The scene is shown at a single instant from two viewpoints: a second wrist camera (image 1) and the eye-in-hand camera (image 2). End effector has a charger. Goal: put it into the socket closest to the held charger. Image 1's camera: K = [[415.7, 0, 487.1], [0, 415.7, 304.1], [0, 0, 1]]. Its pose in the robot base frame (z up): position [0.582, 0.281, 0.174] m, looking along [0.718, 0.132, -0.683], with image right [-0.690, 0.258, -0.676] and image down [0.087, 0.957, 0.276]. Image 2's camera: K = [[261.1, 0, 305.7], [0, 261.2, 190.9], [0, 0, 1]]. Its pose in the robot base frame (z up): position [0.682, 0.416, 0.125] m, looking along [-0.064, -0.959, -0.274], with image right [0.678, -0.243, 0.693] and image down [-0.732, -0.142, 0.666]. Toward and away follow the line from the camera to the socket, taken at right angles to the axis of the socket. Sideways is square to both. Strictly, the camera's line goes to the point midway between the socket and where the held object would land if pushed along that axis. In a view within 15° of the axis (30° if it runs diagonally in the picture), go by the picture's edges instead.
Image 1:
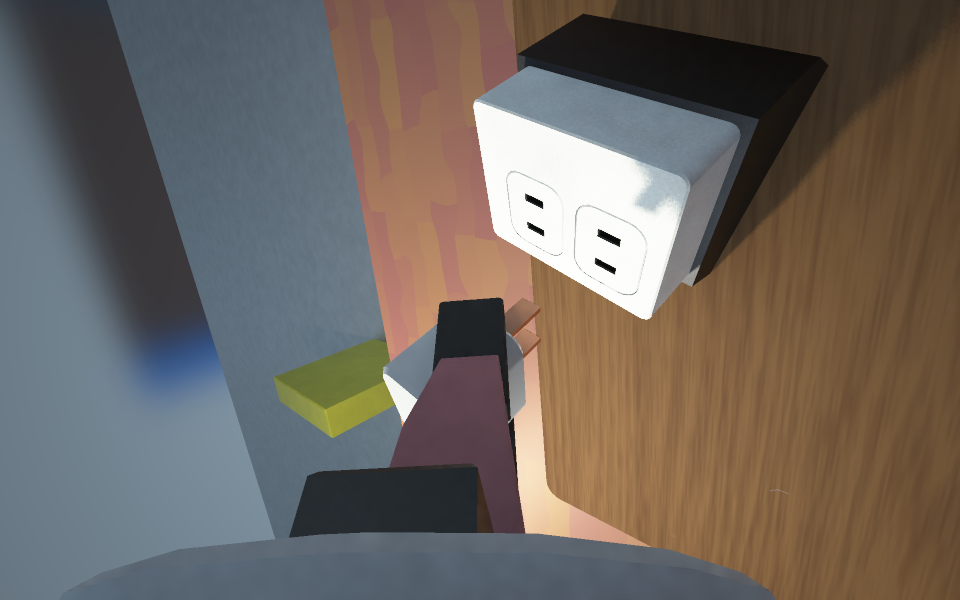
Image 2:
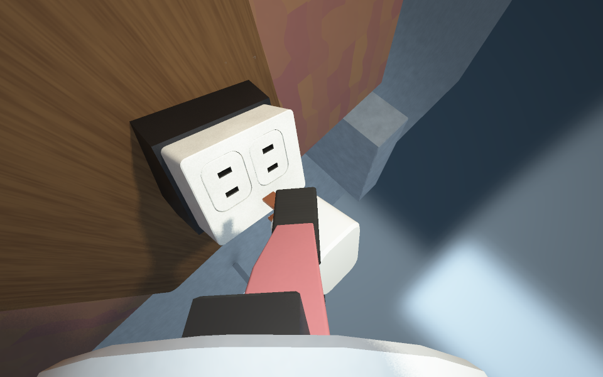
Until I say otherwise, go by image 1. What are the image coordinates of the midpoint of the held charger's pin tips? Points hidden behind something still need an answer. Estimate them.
(532, 319)
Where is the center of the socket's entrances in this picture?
(606, 252)
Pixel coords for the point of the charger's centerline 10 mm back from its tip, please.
(510, 340)
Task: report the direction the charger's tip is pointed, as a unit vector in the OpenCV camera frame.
[0.67, -0.56, 0.48]
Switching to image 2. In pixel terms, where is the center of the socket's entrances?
(228, 182)
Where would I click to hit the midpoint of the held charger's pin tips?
(270, 205)
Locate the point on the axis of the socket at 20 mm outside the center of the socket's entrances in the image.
(250, 195)
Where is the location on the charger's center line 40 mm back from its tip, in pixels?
(335, 257)
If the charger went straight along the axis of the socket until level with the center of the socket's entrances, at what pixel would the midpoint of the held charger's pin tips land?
(230, 182)
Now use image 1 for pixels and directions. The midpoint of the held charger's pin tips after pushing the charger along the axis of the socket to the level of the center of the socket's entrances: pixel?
(603, 249)
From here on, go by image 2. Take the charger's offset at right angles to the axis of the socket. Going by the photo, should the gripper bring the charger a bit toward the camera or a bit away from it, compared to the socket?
A bit toward the camera, 1 mm.
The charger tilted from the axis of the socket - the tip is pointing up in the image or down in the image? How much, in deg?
Up, 7 degrees
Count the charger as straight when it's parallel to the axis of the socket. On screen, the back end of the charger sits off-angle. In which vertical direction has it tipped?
Down
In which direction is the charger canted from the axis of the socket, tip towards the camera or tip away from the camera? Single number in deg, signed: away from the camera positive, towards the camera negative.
-5
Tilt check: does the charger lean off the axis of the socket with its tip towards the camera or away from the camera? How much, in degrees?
Towards, 5 degrees
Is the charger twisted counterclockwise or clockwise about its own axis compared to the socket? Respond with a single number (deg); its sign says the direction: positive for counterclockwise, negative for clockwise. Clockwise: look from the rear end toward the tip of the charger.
4
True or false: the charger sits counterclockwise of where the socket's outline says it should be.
True.
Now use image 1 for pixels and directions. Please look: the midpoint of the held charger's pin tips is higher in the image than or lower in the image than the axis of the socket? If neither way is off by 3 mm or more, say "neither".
neither
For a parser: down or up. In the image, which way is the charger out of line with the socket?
up
